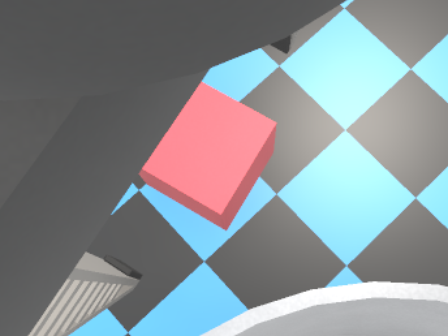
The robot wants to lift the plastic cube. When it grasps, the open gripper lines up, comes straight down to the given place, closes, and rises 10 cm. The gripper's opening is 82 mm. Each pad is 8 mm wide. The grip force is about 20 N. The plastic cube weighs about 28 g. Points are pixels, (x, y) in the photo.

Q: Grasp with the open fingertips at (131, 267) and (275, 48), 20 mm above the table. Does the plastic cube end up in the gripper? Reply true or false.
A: true
